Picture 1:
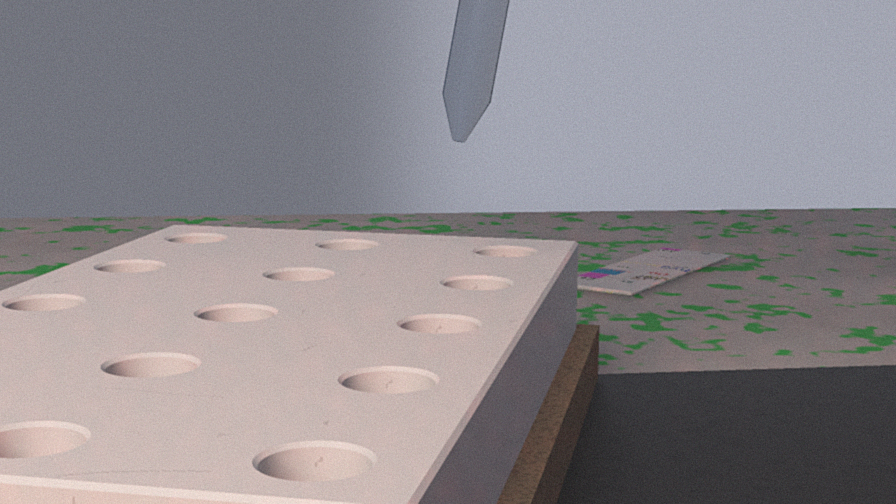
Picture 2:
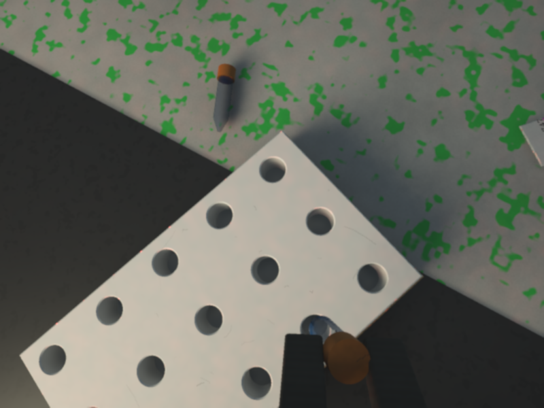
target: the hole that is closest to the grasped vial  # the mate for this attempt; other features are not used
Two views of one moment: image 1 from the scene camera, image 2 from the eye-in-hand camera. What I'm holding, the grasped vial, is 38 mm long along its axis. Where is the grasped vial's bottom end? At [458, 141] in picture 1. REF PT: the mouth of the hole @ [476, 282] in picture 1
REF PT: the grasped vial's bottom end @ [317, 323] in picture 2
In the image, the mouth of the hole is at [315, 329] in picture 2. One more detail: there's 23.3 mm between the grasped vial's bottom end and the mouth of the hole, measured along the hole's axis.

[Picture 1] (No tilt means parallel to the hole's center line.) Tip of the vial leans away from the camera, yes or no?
No

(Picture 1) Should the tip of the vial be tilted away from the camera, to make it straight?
Yes

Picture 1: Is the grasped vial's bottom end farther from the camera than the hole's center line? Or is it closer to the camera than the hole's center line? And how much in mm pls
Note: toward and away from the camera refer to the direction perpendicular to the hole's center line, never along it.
Farther, 4.3 mm

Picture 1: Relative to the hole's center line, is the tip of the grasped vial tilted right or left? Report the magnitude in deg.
Left, 10°

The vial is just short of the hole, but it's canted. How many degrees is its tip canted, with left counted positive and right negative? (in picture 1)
+10°
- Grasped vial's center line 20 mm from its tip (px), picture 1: [480, 23]
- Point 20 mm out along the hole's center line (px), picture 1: [478, 164]
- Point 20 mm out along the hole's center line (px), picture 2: [317, 339]
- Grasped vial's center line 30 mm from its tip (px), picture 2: [340, 350]
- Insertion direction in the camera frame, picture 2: [0.10, 0.20, 0.97]
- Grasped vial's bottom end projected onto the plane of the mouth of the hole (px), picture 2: [315, 315]
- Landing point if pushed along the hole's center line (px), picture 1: [457, 277]
